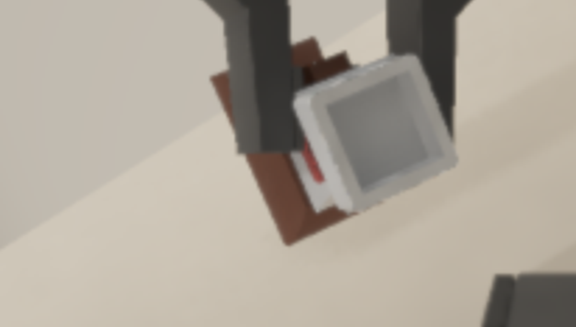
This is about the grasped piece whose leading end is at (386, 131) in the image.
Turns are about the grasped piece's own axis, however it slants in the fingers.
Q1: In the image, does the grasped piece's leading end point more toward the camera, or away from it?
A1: Toward
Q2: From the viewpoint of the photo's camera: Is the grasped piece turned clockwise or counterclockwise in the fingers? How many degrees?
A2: 21.9° counterclockwise
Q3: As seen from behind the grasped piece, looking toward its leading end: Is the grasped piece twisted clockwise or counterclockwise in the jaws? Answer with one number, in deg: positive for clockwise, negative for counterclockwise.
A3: 21.9
